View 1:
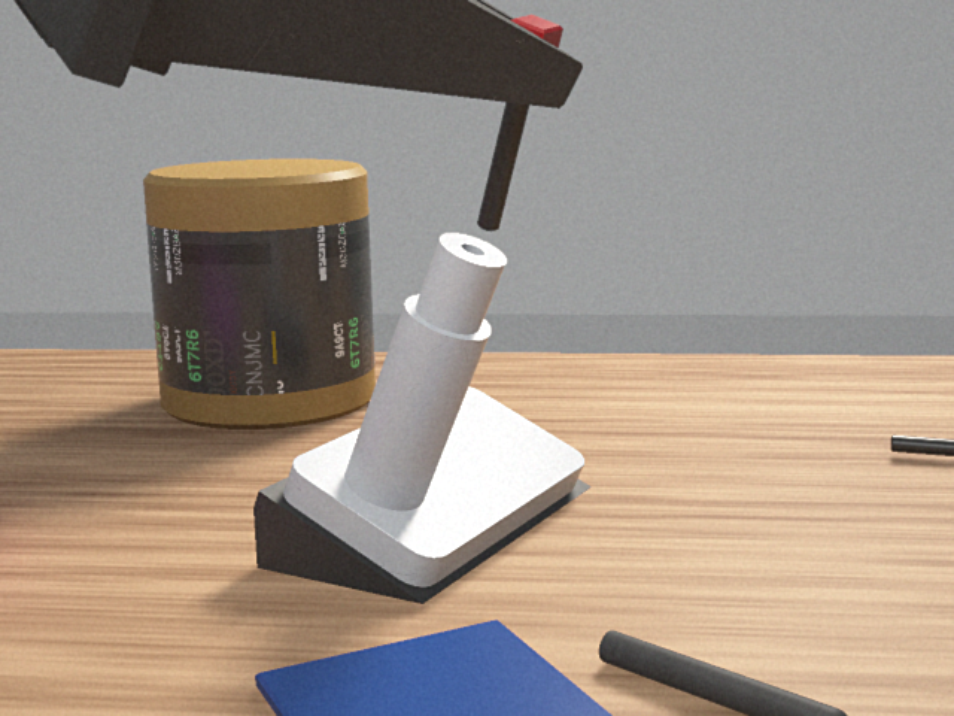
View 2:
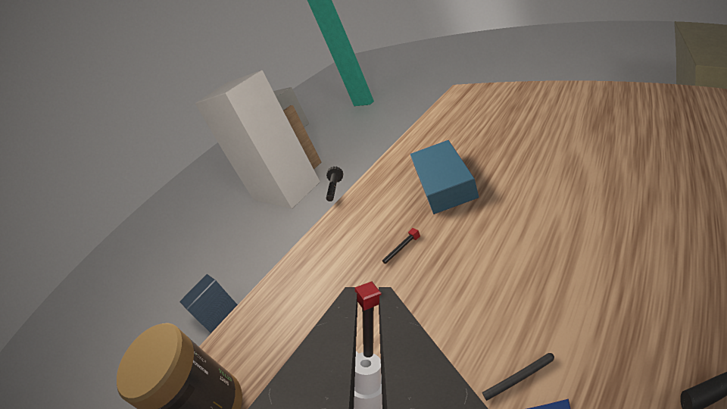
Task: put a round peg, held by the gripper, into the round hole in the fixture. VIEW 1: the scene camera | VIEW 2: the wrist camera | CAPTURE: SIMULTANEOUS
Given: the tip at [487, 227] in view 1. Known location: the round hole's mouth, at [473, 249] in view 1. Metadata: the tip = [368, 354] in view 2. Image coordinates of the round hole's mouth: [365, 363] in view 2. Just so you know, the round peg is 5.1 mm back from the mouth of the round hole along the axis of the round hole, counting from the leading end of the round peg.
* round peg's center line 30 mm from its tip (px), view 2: [368, 305]
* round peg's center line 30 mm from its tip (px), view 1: [526, 68]
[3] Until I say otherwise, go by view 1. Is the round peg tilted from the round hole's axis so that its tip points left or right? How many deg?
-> right, 6°
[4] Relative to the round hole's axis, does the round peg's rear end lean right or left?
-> left
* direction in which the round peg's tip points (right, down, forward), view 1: [-0.22, 0.85, 0.48]
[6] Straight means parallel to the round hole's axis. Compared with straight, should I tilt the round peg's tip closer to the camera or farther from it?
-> Closer to the camera.
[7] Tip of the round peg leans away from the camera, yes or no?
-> Yes
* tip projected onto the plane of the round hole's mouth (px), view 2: [368, 362]
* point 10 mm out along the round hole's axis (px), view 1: [491, 200]
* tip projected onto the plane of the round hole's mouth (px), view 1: [478, 252]
